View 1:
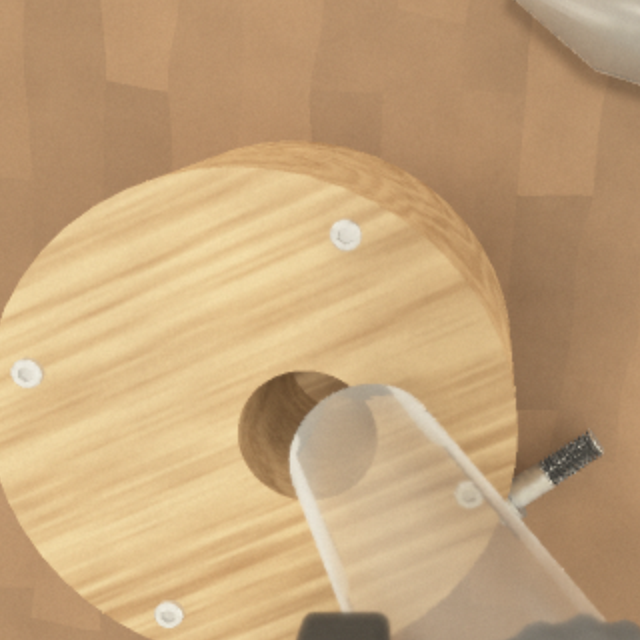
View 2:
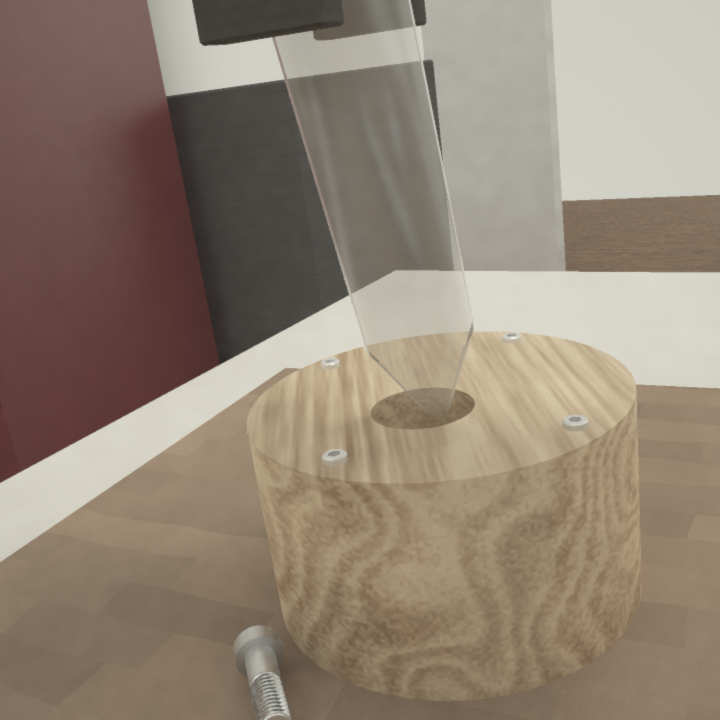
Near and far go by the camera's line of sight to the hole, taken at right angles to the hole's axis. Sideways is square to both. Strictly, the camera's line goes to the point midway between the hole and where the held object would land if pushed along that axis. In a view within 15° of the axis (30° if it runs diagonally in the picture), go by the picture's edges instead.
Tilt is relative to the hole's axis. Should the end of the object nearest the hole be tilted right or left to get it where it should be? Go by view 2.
left
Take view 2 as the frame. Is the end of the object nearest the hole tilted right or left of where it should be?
right
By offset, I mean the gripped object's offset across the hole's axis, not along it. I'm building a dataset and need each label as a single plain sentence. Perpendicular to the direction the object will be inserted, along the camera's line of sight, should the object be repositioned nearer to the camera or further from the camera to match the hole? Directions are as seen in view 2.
It should be repositioned further from the camera.
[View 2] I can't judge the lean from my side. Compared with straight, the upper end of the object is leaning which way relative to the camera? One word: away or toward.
toward
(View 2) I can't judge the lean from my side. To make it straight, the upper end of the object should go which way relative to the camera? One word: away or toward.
away
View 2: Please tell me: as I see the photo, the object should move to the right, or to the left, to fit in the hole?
To the left
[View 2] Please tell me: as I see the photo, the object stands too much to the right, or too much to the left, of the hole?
Too much to the right
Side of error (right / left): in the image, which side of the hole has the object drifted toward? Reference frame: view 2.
Right
